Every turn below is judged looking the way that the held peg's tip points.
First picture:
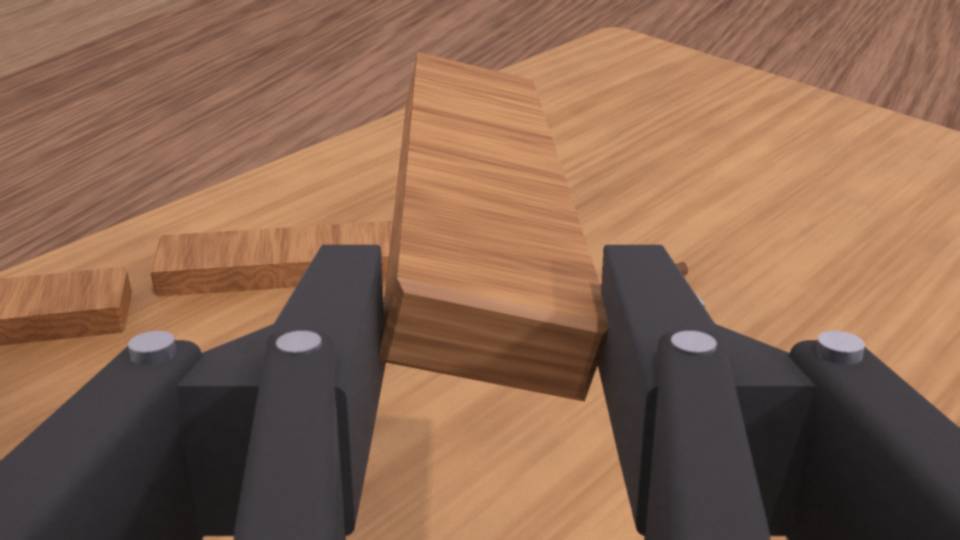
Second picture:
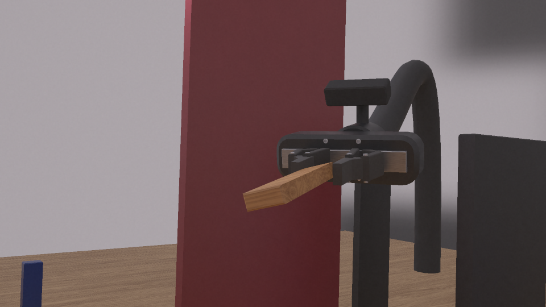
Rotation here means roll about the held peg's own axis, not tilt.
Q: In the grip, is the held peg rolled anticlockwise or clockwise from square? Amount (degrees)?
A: 14° clockwise
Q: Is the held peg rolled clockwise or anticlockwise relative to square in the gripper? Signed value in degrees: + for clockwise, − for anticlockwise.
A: 14
